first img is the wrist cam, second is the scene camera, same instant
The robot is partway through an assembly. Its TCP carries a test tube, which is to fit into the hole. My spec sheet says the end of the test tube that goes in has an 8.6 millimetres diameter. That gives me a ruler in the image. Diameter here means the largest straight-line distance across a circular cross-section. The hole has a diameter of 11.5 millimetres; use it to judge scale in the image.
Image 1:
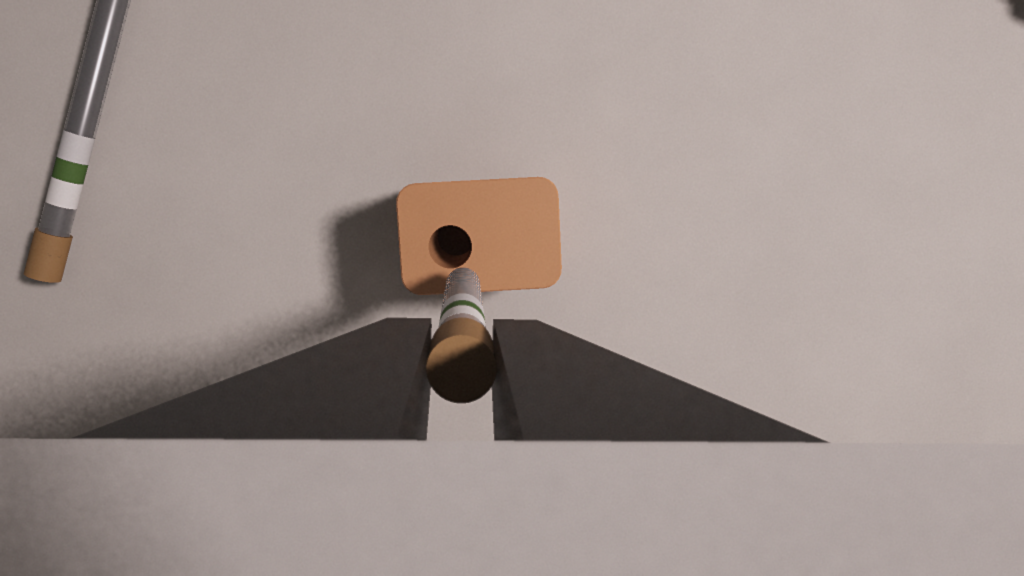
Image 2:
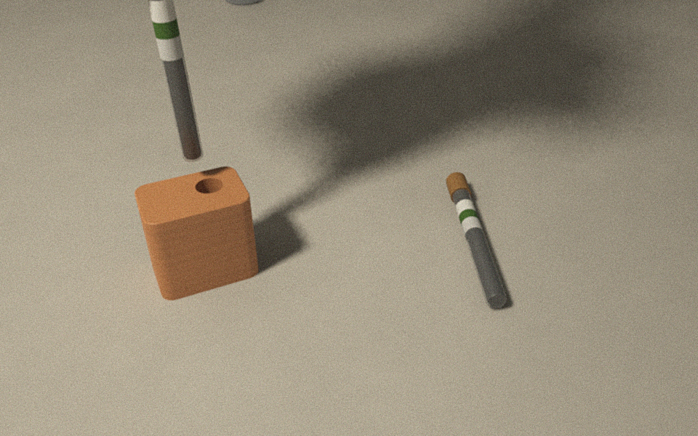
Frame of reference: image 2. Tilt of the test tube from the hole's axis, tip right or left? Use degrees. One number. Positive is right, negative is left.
2

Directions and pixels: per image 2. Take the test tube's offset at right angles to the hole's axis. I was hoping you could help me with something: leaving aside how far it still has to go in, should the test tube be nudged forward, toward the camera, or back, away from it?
forward

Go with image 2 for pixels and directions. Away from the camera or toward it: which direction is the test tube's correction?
Toward the camera.

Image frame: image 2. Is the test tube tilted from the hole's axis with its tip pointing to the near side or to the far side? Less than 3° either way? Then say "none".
none

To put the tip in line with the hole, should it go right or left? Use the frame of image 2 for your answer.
right

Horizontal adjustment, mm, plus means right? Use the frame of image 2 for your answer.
4.5 mm
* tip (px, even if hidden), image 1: (462, 283)
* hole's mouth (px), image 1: (450, 246)
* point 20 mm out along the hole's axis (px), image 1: (446, 253)
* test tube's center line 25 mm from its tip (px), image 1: (462, 299)
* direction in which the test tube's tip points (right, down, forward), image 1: [-0.06, -0.15, 0.99]
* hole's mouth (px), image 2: (209, 185)
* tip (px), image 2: (193, 157)
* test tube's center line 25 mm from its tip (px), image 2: (181, 102)
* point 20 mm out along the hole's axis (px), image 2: (202, 143)
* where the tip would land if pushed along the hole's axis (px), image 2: (196, 176)
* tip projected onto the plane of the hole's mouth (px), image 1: (464, 279)

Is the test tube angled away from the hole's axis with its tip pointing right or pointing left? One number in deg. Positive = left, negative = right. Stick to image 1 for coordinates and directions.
2

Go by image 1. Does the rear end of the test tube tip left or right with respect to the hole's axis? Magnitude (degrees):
right, 2°
